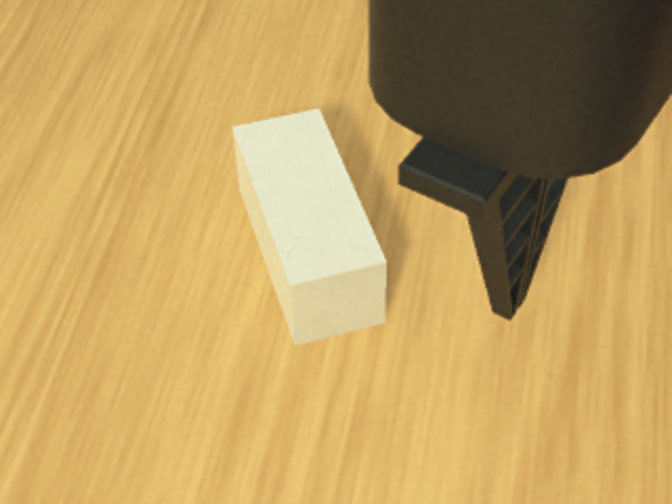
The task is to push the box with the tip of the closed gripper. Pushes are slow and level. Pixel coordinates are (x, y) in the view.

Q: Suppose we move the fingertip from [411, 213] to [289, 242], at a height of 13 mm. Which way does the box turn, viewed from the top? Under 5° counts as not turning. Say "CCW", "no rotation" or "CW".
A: CW

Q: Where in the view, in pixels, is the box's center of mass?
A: [307, 223]

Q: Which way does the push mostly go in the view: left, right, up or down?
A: left
